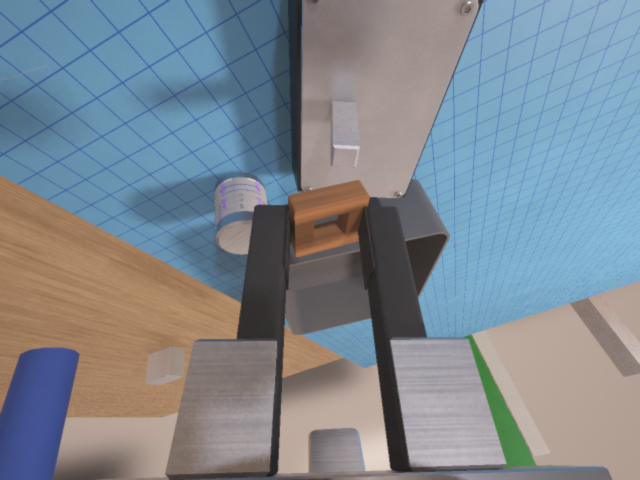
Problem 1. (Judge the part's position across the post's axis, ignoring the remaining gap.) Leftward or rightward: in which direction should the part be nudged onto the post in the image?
Rightward
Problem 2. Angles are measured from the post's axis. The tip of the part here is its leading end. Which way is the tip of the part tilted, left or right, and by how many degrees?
Left, 20.8 degrees
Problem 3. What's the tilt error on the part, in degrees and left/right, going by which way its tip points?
20.8° left
